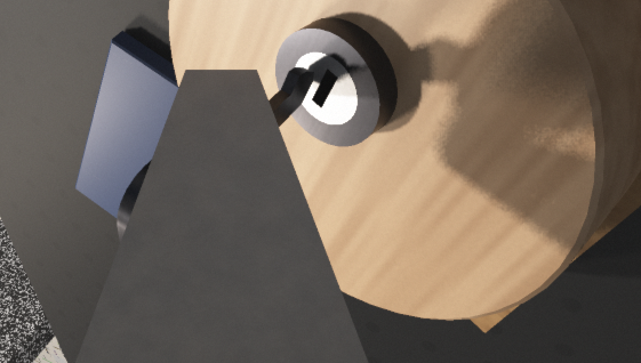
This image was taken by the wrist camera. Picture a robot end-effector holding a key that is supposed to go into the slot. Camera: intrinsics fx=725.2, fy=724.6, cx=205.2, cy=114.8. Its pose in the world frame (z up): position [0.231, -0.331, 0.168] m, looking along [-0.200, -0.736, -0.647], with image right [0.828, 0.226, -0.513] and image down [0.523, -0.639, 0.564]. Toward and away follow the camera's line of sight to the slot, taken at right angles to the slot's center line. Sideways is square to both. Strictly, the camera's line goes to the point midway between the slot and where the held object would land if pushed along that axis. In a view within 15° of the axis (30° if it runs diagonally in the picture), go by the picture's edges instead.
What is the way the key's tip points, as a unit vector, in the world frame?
[0.09, 0.08, -0.99]

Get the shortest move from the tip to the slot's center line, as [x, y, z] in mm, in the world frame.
[3.7, -0.5, 1.0]

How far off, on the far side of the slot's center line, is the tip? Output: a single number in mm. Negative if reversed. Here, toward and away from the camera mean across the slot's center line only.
1.1

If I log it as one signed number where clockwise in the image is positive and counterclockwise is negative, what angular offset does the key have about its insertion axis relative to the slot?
-14°

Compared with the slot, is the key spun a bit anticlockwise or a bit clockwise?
anticlockwise

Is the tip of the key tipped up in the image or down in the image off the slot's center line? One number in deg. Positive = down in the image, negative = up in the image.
-10

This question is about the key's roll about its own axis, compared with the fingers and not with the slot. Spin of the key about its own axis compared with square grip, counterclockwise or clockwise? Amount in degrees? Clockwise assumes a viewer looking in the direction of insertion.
0°
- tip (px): (308, 74)
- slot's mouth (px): (324, 89)
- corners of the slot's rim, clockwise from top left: (327, 68), (338, 77), (321, 108), (311, 99)
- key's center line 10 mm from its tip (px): (277, 105)
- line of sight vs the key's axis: 48°
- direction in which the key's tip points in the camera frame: [0.61, -0.56, 0.56]

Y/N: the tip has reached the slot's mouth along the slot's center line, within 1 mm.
yes
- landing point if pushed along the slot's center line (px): (309, 73)
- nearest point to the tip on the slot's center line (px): (323, 90)
